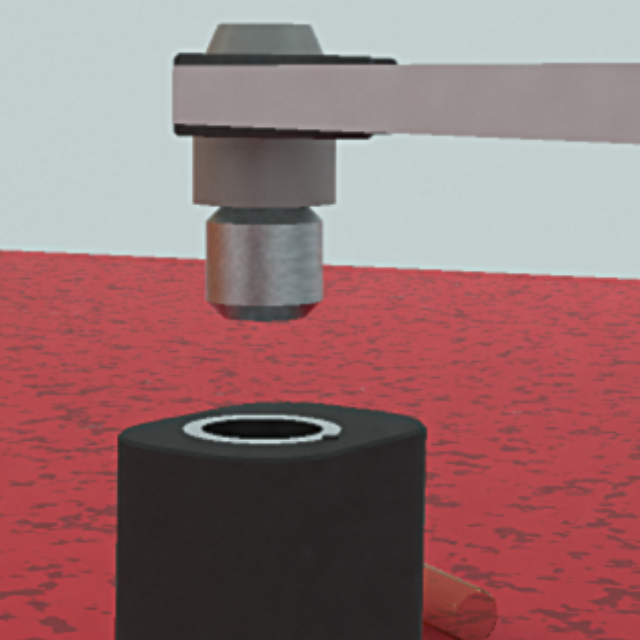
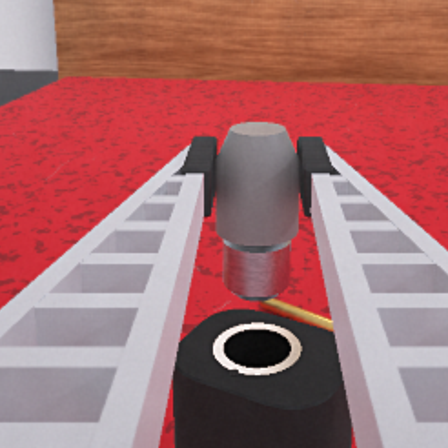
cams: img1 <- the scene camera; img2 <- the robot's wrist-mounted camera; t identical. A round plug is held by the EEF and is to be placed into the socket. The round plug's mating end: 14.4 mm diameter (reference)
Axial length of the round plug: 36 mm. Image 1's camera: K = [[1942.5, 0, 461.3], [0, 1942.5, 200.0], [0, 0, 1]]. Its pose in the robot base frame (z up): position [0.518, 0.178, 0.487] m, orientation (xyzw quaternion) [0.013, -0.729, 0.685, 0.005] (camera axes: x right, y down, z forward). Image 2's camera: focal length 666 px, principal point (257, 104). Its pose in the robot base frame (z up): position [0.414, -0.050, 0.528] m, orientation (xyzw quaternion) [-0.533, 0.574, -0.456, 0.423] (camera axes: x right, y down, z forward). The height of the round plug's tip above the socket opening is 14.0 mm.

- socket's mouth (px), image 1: (262, 428)
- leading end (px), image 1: (264, 316)
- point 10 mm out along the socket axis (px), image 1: (263, 348)
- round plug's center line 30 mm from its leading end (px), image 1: (264, 72)
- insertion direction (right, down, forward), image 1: [-0.02, 1.00, 0.06]
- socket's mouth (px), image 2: (257, 347)
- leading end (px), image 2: (256, 289)
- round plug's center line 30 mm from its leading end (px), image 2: (257, 156)
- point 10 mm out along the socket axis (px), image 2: (257, 306)
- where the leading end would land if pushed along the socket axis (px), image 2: (256, 347)
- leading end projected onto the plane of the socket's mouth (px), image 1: (262, 429)
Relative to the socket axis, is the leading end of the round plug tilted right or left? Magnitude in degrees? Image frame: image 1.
right, 1 deg
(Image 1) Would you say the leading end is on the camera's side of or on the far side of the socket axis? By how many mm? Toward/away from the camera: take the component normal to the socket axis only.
0 mm
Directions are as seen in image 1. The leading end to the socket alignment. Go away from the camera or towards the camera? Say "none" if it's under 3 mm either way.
none
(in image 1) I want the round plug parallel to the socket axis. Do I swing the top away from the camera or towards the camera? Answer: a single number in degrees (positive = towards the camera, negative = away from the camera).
1
